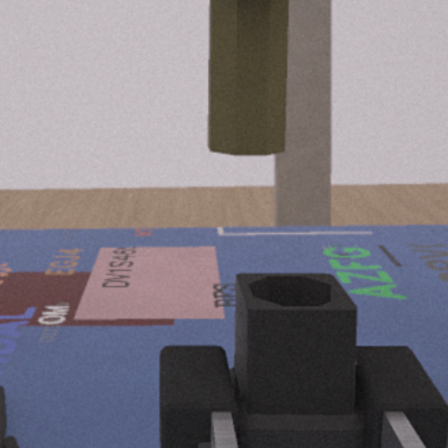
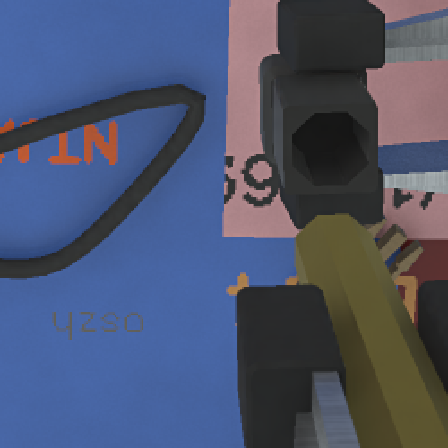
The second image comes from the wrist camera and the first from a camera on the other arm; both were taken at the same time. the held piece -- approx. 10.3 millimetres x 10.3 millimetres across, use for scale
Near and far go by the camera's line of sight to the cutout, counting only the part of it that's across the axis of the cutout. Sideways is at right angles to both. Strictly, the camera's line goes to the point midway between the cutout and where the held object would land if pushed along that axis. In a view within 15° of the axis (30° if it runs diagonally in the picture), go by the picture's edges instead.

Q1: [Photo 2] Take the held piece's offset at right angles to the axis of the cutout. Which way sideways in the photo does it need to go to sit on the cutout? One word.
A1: right

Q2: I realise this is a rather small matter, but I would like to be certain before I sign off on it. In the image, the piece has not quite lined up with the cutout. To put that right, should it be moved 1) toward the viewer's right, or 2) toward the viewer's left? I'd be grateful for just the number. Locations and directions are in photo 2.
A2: 1

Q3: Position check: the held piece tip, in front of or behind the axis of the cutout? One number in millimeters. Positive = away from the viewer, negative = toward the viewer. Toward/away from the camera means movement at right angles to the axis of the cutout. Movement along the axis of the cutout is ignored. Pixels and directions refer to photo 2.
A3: 5.2

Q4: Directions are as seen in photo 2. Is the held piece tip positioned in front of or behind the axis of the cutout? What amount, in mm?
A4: Behind, 5.2 mm
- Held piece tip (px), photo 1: (245, 149)
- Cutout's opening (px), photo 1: (293, 290)
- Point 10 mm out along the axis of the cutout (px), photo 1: (294, 220)
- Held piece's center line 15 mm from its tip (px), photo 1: (247, 41)
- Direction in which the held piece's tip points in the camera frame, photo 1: [0.00, 0.99, 0.13]
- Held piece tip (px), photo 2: (333, 250)
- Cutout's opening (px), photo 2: (330, 149)
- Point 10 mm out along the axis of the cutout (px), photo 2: (342, 175)
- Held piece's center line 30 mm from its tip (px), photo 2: (384, 386)
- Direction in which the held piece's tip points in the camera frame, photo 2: [-0.01, -0.20, 0.98]
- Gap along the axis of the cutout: 19.4 mm
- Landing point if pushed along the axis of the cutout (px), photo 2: (312, 190)
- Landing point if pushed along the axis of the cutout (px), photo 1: (243, 283)
